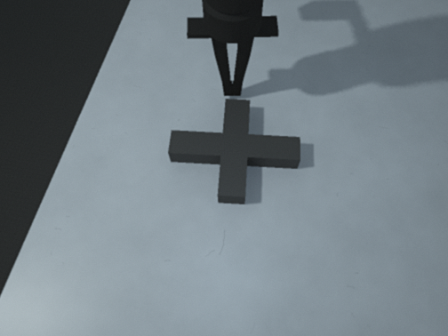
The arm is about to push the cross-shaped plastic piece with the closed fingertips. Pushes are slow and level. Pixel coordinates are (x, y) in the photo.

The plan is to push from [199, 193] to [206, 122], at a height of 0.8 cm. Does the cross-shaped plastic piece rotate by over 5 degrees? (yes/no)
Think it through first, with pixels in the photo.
In the photo, it goes mostly up.
The center of mass is at [234, 149].
The push's line passes left of the center of mass.
Pushing up, left of the center of mass, turns it clockwise.
Answer: yes
